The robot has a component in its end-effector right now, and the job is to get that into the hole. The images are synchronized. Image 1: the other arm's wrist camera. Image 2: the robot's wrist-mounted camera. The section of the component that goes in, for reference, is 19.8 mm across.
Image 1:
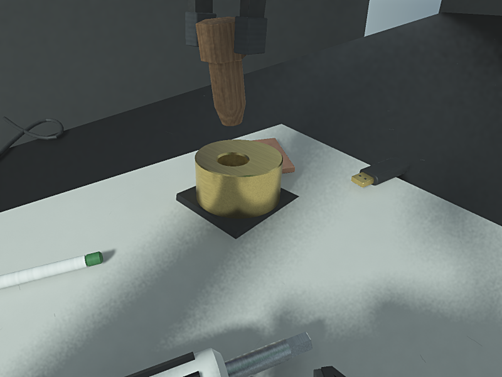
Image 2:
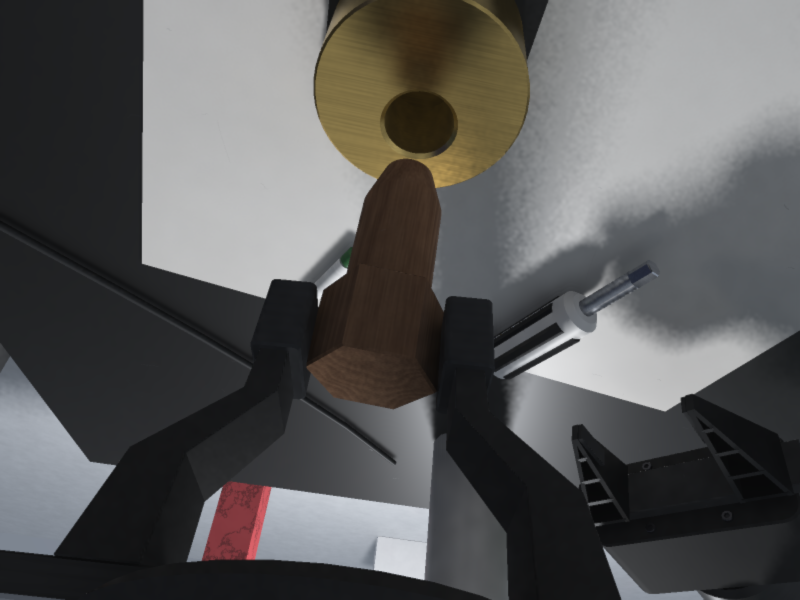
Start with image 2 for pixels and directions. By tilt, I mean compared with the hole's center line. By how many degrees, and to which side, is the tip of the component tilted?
2.7° to the right
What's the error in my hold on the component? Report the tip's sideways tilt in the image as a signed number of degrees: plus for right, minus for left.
2.7°
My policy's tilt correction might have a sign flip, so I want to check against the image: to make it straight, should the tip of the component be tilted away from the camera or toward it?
The tip should be tilted away from the camera.
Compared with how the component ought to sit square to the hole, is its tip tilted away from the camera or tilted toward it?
Toward it
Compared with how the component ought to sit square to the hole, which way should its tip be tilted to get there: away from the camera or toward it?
Away from the camera
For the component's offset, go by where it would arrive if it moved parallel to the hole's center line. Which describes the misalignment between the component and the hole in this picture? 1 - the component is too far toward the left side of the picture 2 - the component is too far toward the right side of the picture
1
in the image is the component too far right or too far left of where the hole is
too far left
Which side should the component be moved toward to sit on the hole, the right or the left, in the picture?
right
